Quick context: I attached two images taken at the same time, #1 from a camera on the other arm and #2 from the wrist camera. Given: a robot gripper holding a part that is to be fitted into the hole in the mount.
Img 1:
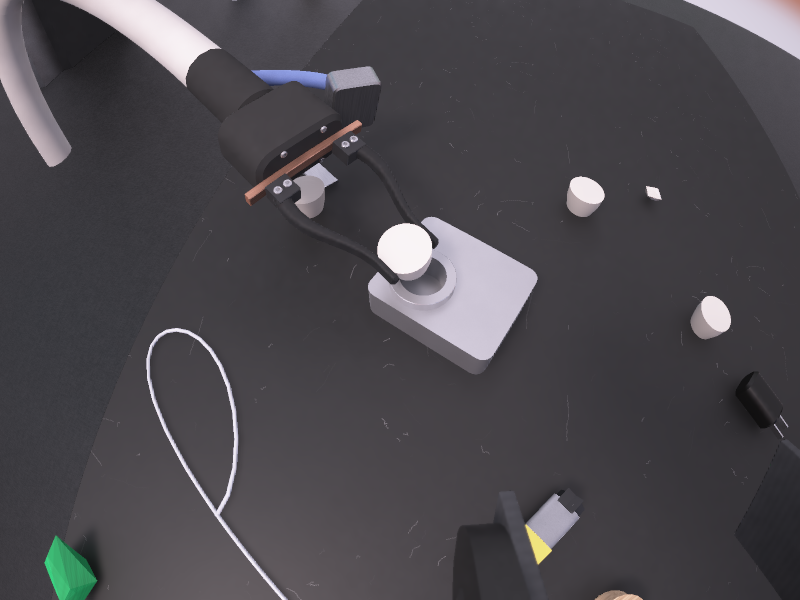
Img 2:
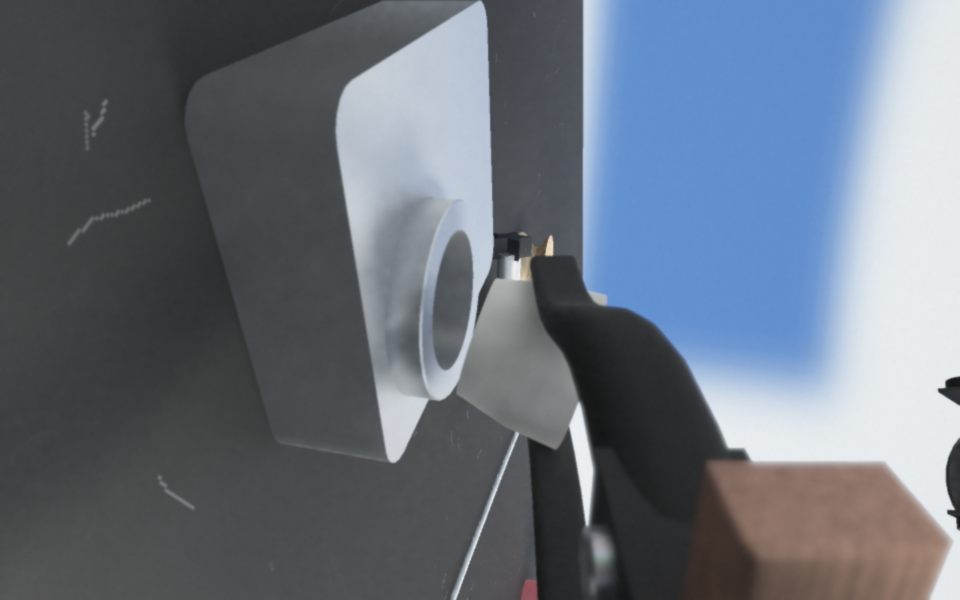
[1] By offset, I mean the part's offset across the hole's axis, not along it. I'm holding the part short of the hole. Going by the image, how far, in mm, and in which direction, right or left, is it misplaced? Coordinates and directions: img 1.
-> 9.9 mm, left

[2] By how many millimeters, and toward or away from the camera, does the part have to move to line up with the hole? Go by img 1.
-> 4.3 mm toward the camera.

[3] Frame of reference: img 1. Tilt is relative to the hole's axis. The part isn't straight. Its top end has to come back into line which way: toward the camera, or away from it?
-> away

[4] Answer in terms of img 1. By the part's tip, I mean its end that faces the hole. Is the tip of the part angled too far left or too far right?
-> Too far right
